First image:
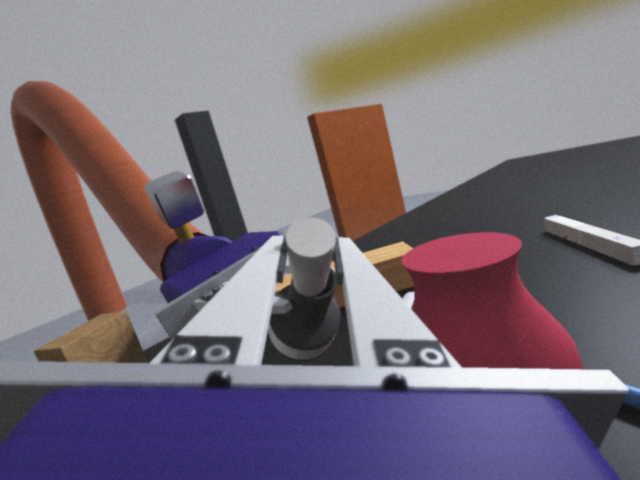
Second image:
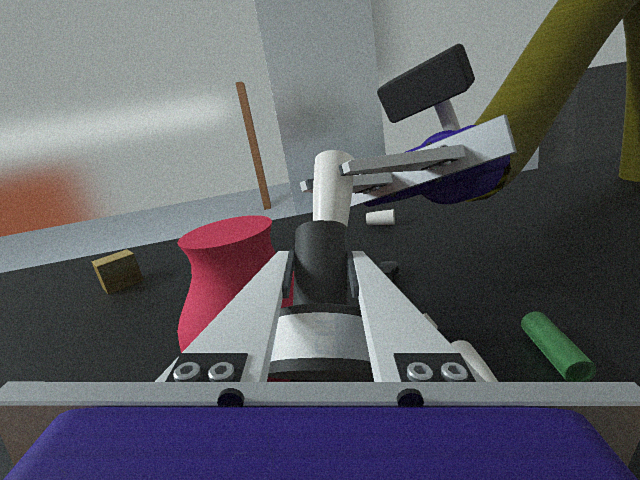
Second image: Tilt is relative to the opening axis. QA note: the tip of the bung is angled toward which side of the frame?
Left
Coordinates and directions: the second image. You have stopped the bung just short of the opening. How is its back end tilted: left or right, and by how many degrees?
Right, 4.6°
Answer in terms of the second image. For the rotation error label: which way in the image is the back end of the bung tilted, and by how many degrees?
Right, 4.6°
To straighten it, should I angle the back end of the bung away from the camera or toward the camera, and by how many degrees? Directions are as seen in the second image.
Away from the camera, 4.6 degrees
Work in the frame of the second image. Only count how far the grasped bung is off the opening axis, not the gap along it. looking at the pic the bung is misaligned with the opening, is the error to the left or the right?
to the right
